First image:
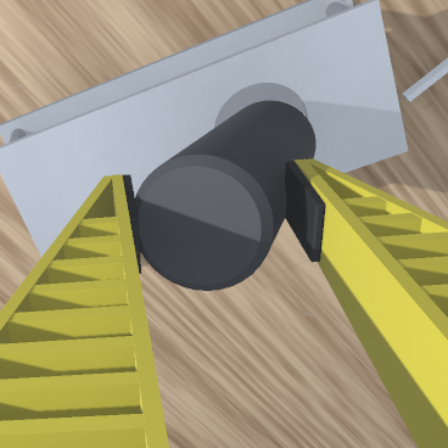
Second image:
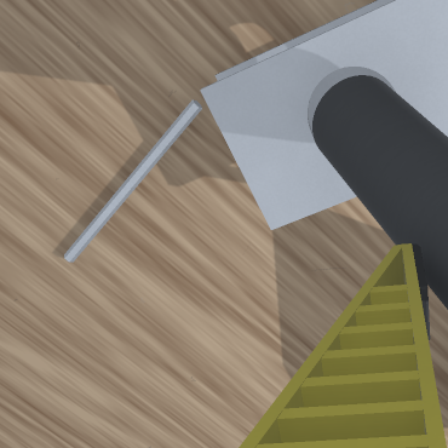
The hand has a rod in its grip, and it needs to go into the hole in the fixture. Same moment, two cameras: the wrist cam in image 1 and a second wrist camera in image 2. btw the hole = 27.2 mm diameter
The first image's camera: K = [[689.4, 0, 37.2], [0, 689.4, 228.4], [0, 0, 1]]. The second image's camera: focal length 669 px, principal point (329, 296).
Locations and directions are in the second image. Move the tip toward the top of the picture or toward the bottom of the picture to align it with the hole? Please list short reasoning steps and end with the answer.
Tip at (353, 118), hole at (354, 115)
Gap along the axis ≈ 9.9 mm
Pushed straight in, it lands at (353, 109)
Its miss has a component of 5.2 px toward the top of the picture
Scale that way ≈ 3.48 px/mm
Offset = 5.2 / 3.48 = 1.5 mm
Final answer: down

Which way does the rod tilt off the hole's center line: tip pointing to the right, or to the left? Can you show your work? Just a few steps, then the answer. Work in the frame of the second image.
Tip at (353, 118)
50 mm back along its center line: (438, 207)
If it were straight, that would be at (350, 175)
The difference has a component of 91.4 px to the right
At about 4.63 px/mm, that's 91.4 / 4.63 = 19.7 mm
Its rear end leans asin(19.7 / 50) = 23° that way, so its tip points to the left
Final answer: left

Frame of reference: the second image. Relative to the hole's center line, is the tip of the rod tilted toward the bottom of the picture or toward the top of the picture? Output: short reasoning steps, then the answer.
Tip at (353, 118)
50 mm back along its center line: (438, 207)
If it were straight, that would be at (350, 175)
The difference has a component of 37.6 px toward the bottom of the picture
At about 4.4 px/mm, that's 37.6 / 4.4 = 8.5 mm
Its rear end leans asin(8.5 / 50) = 10° that way, so its tip points toward the top of the picture
Final answer: up

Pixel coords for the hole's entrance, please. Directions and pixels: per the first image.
(260, 127)

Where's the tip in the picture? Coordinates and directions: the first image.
(268, 144)

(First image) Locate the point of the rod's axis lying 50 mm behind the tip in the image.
(236, 182)

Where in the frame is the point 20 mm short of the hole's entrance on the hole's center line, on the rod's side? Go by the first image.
(278, 153)

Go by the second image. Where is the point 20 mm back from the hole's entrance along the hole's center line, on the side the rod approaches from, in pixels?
(353, 133)

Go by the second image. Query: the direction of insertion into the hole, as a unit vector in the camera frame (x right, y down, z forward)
[0.04, -0.48, 0.88]

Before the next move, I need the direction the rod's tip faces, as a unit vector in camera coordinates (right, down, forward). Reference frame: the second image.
[-0.36, -0.59, 0.73]

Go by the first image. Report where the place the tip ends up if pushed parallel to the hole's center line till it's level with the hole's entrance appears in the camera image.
(260, 132)
